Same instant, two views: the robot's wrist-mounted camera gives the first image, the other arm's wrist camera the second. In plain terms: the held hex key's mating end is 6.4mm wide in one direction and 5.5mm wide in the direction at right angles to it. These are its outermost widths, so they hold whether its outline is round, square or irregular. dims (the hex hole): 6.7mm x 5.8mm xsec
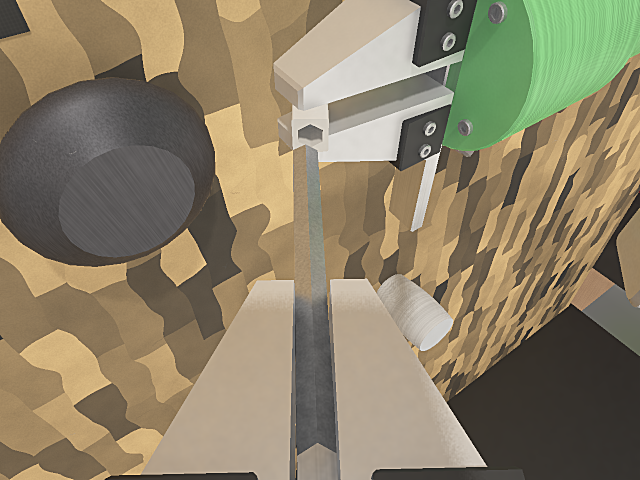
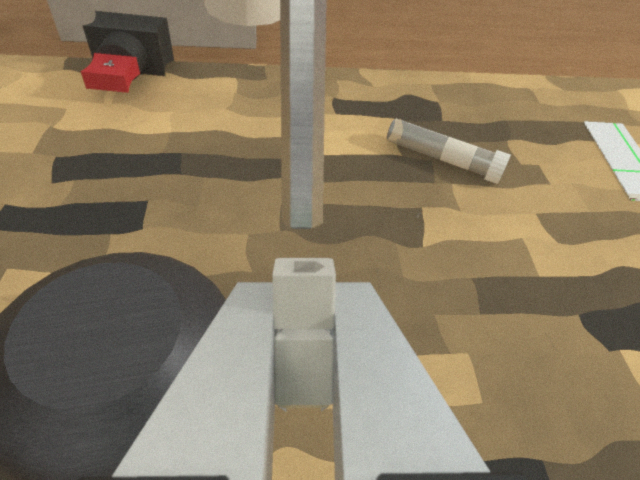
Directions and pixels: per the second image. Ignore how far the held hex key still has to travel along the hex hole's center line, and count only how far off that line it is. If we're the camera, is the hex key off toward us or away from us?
away from us
